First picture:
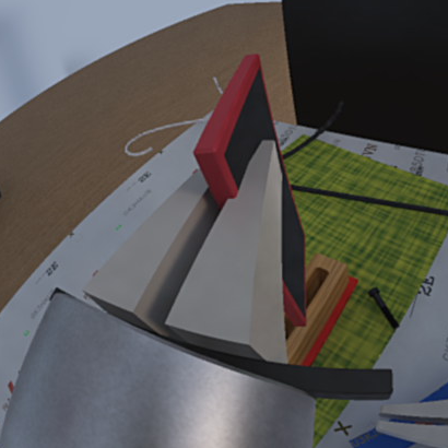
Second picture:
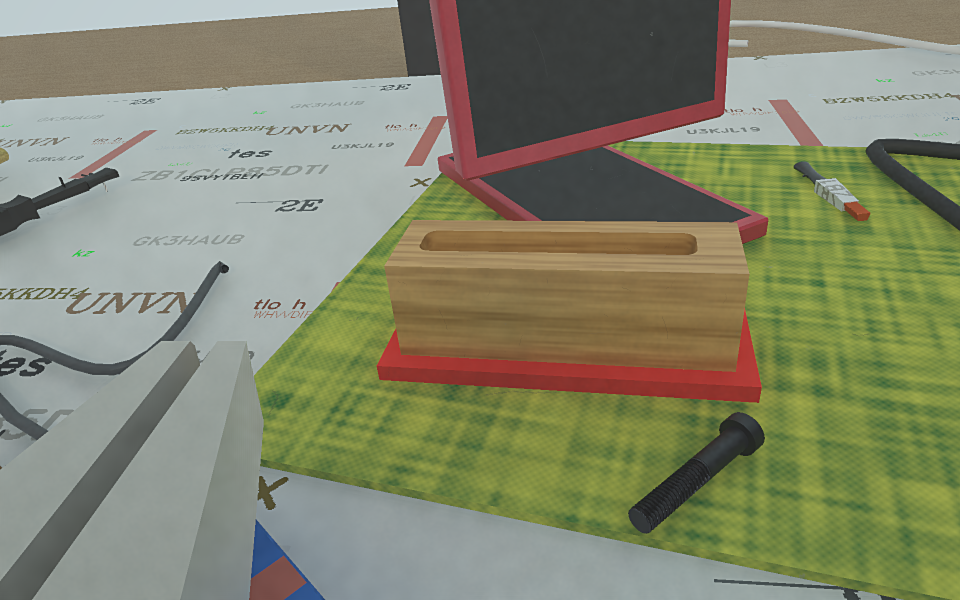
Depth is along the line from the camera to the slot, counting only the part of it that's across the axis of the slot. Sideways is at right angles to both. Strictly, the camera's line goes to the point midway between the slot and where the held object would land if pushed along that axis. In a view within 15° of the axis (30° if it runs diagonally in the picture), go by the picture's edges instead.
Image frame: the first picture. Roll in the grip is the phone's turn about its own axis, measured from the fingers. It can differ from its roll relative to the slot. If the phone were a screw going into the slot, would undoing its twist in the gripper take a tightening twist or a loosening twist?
It would take a tightening twist of 7.6 degrees.
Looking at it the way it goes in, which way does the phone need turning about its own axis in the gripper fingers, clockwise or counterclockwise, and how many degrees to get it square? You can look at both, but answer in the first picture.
7.6° clockwise
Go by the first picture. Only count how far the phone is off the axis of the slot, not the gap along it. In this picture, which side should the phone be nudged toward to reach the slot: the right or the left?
It should be nudged toward the left.
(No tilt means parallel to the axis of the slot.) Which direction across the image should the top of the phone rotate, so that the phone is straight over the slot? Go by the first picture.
Right
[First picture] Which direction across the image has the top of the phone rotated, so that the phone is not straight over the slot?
Left
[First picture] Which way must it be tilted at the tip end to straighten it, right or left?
left
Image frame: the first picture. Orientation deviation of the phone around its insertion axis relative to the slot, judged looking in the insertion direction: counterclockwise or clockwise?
counterclockwise
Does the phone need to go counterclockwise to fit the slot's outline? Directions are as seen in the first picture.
No
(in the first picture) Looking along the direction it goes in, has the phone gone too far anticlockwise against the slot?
Yes
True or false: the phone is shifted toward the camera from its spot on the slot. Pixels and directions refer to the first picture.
False
